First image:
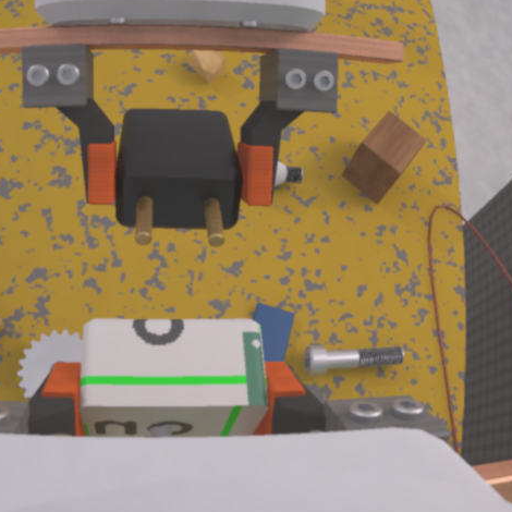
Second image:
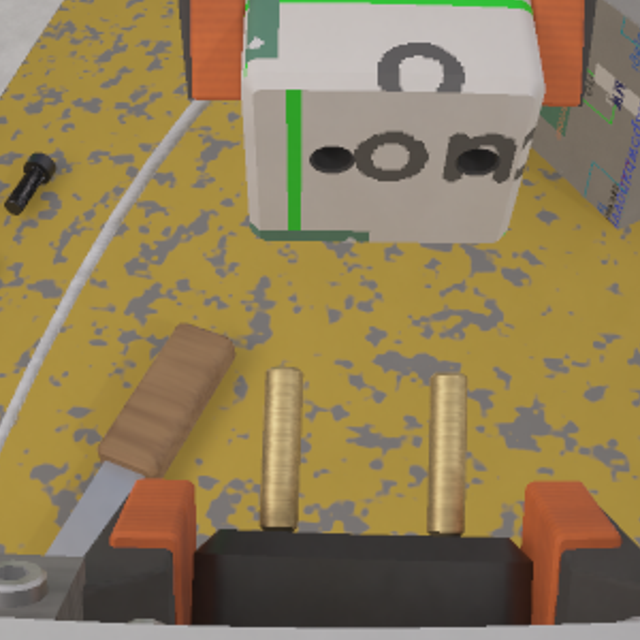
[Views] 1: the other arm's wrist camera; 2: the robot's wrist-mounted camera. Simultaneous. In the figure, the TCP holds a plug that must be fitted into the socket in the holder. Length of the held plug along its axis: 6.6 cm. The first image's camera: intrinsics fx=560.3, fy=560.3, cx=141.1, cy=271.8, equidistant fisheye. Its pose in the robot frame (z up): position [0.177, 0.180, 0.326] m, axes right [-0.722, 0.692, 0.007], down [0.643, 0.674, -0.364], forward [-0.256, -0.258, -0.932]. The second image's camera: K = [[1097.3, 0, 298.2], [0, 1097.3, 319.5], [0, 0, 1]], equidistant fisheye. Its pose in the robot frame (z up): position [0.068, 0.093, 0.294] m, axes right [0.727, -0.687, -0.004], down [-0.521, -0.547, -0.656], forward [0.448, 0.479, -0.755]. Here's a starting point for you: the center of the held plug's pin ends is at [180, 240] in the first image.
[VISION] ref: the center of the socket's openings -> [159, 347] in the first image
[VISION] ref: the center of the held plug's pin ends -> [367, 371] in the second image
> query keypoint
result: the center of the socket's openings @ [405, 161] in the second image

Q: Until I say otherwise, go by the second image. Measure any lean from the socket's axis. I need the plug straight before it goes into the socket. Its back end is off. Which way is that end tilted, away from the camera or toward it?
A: Away from the camera.

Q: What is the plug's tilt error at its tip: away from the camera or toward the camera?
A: The tip is off by 18° toward the camera.

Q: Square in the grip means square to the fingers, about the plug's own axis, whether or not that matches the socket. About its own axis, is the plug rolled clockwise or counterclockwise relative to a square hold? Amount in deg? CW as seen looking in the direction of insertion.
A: 0°

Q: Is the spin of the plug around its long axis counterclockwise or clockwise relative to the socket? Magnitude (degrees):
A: 0°

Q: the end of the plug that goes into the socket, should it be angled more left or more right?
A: left

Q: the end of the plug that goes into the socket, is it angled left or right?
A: right
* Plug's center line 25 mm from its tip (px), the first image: [177, 191]
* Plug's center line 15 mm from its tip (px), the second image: [363, 501]
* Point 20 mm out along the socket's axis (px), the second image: [412, 293]
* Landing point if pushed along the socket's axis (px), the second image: [362, 161]
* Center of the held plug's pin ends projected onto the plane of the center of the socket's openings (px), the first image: [184, 347]

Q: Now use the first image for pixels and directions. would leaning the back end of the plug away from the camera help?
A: no
